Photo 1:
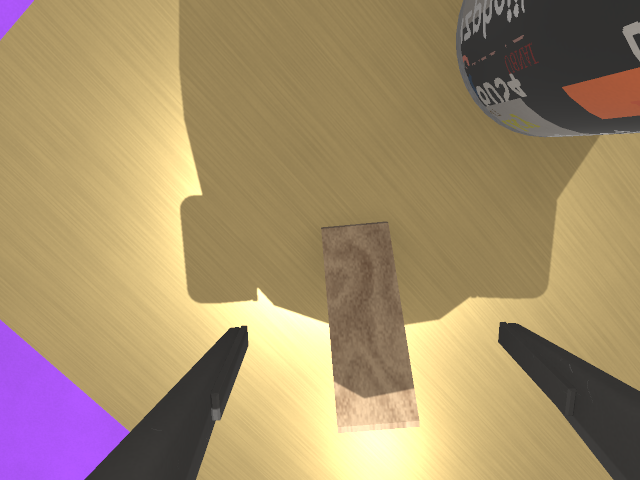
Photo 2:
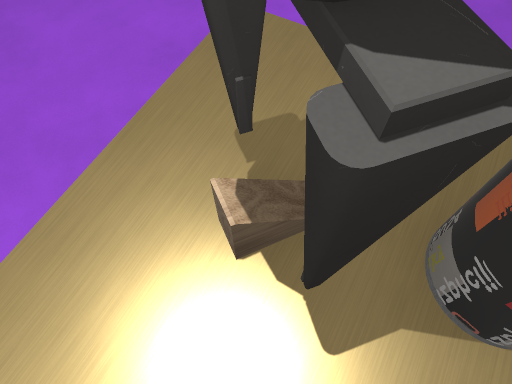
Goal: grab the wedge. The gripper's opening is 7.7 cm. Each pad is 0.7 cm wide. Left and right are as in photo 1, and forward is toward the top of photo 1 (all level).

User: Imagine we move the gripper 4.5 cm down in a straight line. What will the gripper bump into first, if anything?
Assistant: The table
